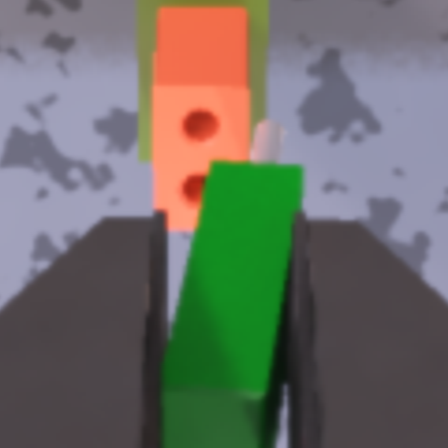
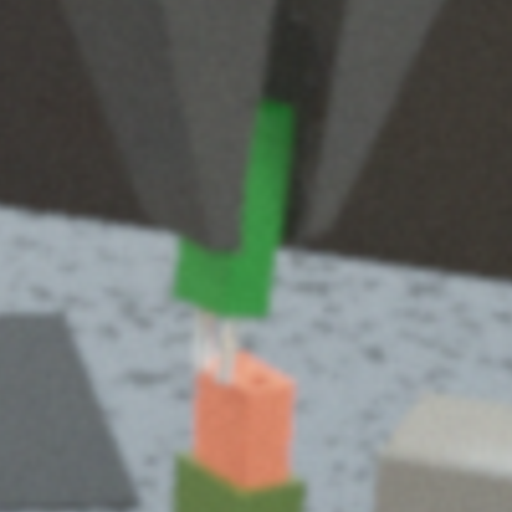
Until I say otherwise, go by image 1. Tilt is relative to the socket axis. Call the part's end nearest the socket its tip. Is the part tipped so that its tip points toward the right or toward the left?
Its tip points toward the right.

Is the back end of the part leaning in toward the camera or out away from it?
away

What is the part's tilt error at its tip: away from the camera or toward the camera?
The tip is off by 4° toward the camera.

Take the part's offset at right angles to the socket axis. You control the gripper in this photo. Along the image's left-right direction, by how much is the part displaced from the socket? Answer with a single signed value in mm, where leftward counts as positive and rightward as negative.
-5 mm
